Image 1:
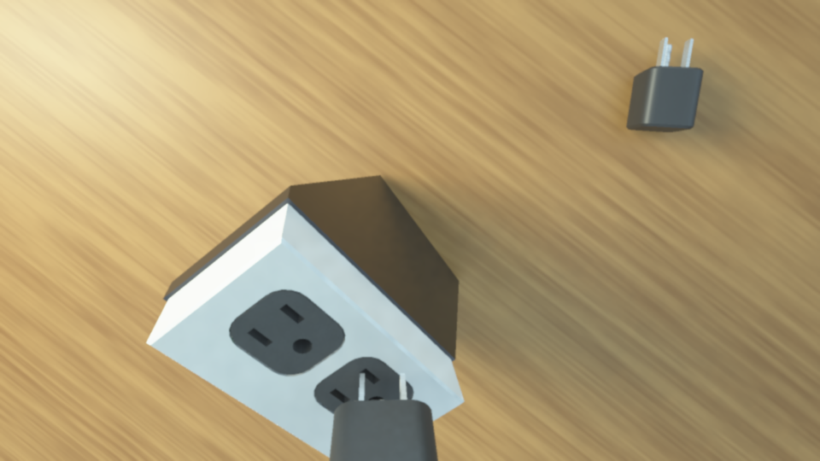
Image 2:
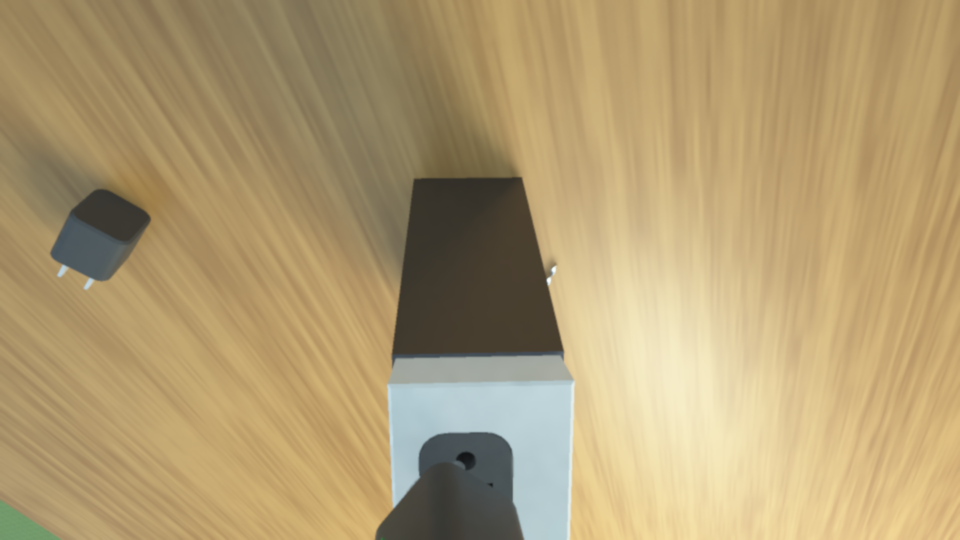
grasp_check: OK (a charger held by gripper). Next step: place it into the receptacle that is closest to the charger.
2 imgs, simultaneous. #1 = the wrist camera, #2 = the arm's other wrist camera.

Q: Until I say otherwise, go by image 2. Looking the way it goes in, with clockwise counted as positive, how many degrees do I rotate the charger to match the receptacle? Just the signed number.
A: -39
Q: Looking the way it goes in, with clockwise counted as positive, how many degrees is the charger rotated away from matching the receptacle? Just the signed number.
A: +39
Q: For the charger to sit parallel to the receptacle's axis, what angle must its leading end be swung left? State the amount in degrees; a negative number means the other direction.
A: -4
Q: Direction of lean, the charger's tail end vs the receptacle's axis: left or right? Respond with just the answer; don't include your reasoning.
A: Right
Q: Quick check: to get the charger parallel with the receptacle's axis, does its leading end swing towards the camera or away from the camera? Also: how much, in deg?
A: Away, 3 degrees
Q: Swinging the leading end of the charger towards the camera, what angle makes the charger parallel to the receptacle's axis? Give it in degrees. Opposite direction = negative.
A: -3
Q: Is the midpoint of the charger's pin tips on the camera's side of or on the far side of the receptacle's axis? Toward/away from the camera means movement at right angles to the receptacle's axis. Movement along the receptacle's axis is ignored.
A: Camera's side
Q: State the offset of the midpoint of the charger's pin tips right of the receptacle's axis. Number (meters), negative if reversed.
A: -0.0065
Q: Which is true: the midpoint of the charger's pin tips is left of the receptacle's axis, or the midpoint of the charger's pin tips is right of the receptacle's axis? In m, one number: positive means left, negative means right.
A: 0.0065
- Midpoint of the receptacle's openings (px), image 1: (364, 394)
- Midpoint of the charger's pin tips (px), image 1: (382, 390)
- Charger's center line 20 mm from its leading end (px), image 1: (383, 445)
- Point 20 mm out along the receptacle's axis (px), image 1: (369, 447)
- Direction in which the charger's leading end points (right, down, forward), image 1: [-0.05, -0.48, 0.87]
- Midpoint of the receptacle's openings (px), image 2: (466, 479)
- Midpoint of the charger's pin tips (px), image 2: (443, 482)
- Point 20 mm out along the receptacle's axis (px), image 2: (467, 525)
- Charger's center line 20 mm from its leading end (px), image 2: (447, 533)
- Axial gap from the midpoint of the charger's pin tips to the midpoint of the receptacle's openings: 0.0023 m
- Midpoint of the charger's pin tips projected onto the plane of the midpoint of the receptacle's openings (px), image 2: (443, 477)
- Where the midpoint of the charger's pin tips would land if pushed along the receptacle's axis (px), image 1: (381, 385)
